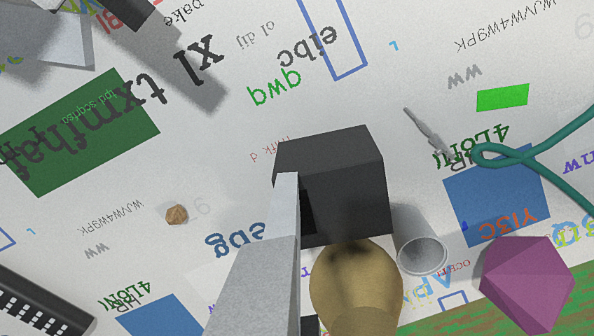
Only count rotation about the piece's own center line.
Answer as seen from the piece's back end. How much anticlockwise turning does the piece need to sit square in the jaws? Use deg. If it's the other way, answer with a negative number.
10

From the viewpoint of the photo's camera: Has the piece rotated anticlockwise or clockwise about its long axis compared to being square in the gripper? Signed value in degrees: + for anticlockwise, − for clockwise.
-10

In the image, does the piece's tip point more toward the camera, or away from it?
away
